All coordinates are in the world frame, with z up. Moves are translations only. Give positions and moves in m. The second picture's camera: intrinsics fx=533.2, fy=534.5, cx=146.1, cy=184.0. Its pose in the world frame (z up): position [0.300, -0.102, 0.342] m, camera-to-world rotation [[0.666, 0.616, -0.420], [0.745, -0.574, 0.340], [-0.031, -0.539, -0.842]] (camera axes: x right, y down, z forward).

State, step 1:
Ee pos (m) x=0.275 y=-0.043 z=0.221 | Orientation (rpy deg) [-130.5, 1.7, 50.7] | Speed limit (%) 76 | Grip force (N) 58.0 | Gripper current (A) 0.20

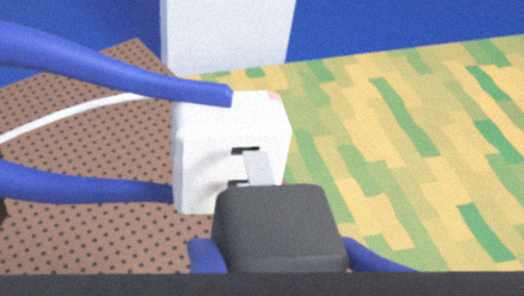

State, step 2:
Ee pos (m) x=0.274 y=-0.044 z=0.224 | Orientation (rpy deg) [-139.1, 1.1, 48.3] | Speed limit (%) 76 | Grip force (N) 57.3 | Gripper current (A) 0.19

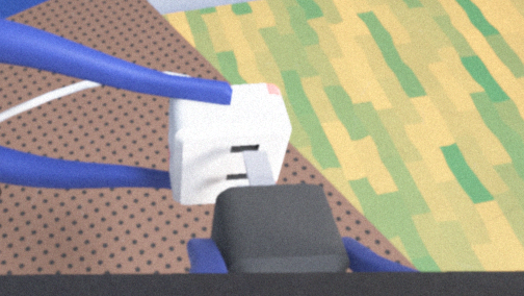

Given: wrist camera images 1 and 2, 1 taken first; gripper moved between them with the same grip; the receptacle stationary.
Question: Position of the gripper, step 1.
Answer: x=0.275 y=-0.043 z=0.221
